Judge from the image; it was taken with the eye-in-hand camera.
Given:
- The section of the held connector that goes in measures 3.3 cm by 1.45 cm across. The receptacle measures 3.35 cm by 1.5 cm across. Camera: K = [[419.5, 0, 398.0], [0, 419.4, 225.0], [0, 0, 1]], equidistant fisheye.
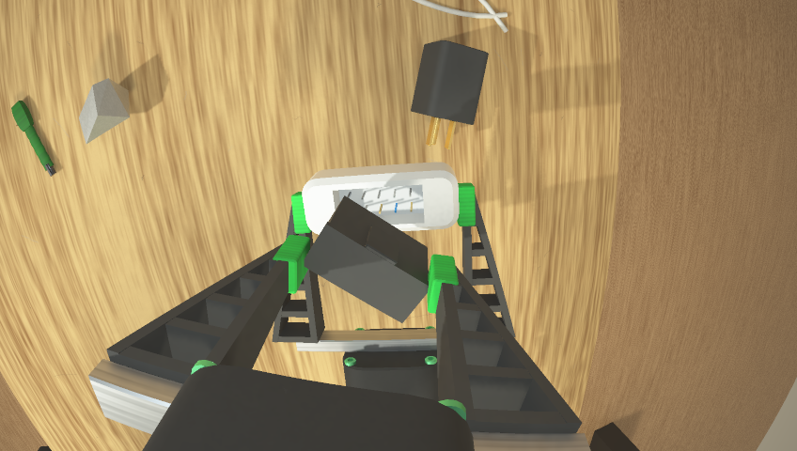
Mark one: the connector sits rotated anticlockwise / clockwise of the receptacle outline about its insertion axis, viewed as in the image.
clockwise

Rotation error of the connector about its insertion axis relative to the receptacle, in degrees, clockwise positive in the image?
+38

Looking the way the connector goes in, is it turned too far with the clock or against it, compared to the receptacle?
With it

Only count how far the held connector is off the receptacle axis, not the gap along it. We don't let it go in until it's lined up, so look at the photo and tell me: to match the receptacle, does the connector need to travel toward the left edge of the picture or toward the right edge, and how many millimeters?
Toward the left edge, 1.6 mm

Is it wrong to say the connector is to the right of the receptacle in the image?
No

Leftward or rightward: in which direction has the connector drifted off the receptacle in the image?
Rightward

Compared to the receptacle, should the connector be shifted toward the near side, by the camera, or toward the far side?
Toward the near side, 5.0 mm.

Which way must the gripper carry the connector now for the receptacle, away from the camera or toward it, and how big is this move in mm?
Toward the camera, 5.0 mm.

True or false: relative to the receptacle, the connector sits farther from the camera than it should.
True

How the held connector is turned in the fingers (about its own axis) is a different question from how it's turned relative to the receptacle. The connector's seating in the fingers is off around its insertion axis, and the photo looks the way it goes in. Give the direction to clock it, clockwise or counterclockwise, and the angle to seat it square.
counterclockwise, 26°

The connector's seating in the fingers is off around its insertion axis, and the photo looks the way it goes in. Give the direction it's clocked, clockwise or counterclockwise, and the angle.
clockwise, 26°

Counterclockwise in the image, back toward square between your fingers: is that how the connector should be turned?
Yes
